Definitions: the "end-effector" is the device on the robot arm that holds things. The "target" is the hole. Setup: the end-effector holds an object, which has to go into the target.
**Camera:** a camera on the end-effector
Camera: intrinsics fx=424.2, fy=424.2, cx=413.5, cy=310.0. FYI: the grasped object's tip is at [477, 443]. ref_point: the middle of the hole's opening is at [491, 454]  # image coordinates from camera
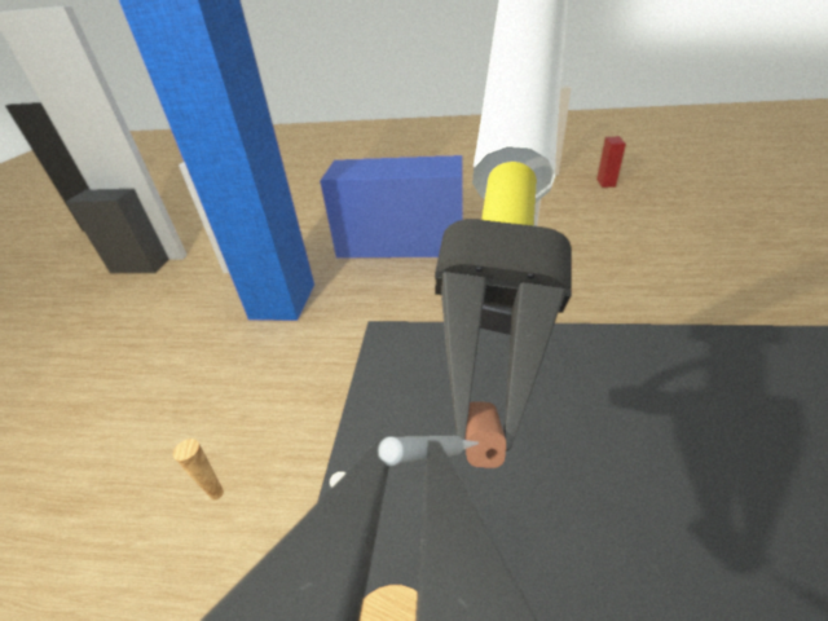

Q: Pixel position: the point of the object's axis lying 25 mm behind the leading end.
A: [463, 444]
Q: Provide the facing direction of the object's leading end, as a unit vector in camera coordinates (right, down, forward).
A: [0.39, 0.25, 0.88]
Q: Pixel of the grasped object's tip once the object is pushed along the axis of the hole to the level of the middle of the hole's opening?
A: [476, 432]
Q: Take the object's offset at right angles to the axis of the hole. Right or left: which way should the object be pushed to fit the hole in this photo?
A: It should be pushed to the right.
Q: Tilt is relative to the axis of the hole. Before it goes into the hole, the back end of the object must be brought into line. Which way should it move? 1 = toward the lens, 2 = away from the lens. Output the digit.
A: 2
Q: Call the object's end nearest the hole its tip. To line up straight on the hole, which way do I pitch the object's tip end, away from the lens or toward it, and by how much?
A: Toward the lens, 31°
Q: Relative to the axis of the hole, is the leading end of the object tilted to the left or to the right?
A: right
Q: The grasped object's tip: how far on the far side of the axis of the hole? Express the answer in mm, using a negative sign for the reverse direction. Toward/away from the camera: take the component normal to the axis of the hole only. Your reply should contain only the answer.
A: -14
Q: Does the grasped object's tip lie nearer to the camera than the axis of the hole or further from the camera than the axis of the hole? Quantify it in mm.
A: nearer, 14 mm
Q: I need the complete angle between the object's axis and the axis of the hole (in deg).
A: 34°
